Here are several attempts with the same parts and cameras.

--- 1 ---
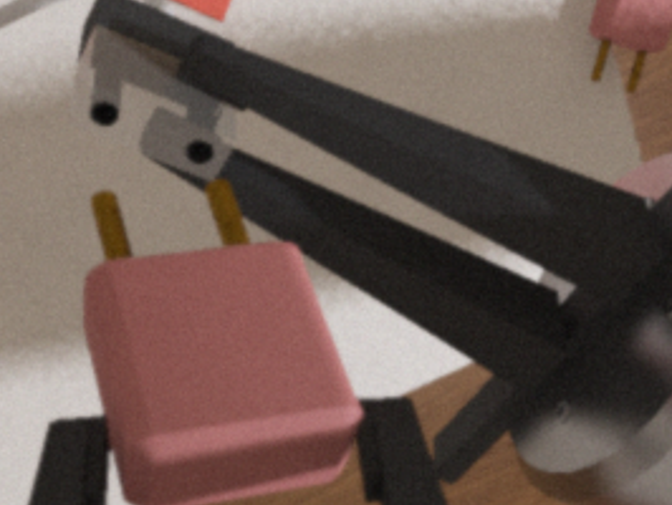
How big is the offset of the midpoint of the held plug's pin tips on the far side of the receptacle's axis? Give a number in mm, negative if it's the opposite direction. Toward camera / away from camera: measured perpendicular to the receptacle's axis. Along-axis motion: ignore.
-6.2
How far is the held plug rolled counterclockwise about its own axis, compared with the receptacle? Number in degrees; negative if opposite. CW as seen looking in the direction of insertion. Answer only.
21
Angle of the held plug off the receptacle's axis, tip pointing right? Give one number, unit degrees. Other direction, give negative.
-15
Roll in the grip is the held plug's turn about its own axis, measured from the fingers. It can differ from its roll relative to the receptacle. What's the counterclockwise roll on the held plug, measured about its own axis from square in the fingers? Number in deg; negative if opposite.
-10
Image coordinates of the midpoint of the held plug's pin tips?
[160, 192]
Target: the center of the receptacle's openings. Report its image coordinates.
[152, 133]

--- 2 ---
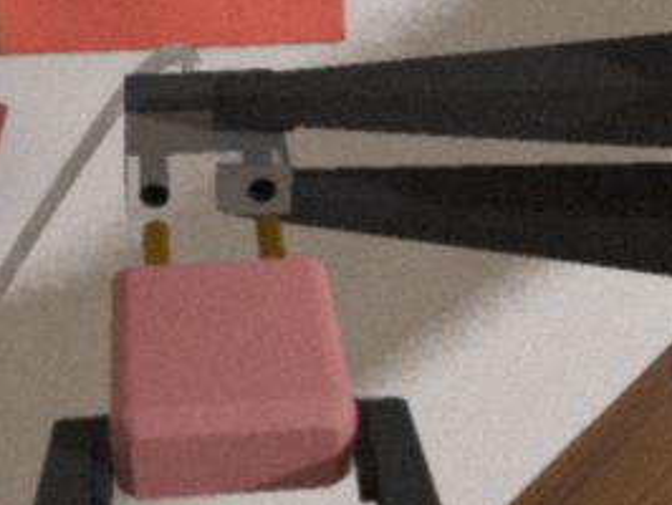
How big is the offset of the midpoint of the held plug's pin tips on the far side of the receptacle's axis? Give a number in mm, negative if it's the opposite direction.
0.0
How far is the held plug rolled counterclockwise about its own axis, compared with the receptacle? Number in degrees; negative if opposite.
0
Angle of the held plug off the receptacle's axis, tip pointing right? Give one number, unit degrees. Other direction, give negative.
0
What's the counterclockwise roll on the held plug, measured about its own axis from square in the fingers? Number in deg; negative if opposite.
-3
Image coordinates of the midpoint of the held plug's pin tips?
[211, 225]
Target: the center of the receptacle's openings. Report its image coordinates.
[208, 193]

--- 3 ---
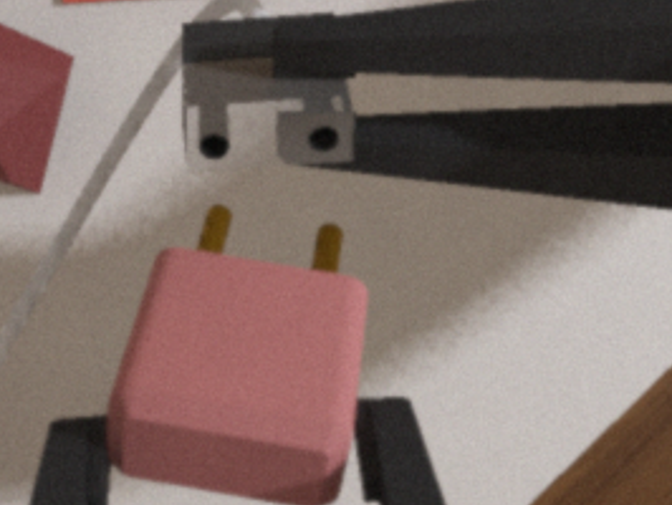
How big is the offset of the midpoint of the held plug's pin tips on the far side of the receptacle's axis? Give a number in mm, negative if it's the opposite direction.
7.0
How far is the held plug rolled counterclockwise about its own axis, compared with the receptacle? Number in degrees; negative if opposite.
-9
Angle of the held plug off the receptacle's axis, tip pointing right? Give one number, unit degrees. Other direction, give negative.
11
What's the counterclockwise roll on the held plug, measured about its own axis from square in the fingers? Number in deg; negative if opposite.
-9
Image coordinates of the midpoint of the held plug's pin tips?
[275, 222]
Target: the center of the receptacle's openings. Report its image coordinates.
[268, 143]
